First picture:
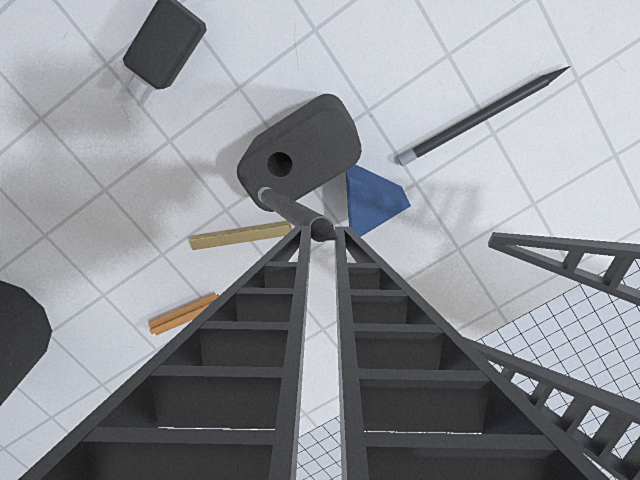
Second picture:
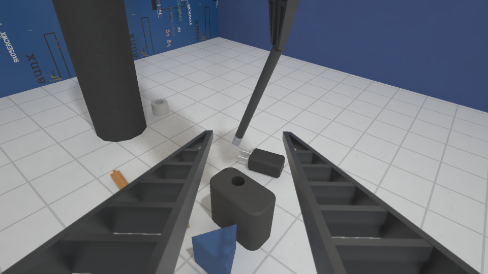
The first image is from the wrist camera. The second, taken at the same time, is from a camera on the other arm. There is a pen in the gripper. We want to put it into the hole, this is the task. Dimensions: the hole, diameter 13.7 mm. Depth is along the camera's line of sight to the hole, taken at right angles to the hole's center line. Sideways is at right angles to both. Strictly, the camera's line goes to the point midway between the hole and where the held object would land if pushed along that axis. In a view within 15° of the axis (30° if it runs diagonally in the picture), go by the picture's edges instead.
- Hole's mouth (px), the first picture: (279, 164)
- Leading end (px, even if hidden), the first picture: (265, 194)
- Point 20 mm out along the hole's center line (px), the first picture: (276, 174)
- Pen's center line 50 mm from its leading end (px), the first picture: (286, 207)
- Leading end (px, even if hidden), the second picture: (235, 143)
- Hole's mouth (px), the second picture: (238, 181)
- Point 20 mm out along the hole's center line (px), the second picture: (238, 166)
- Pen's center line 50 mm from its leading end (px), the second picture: (253, 103)
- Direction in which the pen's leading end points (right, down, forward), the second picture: [-0.30, 0.64, 0.71]
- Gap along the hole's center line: 45.3 mm
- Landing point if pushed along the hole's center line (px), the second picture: (235, 179)
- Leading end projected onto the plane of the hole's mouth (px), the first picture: (274, 169)
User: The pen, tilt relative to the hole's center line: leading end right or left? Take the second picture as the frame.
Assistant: Left
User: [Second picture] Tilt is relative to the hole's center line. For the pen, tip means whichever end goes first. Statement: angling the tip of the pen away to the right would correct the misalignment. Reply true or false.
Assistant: true
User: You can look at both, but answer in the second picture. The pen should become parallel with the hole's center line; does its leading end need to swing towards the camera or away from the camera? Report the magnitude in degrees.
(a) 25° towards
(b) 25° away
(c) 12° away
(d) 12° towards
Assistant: d
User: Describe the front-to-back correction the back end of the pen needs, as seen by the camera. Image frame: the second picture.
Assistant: Leaning away from the camera
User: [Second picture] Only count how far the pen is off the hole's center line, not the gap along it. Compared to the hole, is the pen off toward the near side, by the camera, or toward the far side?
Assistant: Toward the far side, 2.2 mm.
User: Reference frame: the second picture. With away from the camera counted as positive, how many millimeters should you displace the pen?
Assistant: -2.2 mm
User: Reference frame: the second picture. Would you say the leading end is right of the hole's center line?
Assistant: No
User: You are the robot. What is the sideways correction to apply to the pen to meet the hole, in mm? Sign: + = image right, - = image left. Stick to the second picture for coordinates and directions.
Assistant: +3.1 mm
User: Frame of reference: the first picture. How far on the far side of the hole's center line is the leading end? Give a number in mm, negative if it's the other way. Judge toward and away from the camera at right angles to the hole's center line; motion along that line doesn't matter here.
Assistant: +3.3
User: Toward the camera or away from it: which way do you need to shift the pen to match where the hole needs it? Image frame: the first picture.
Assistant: Toward
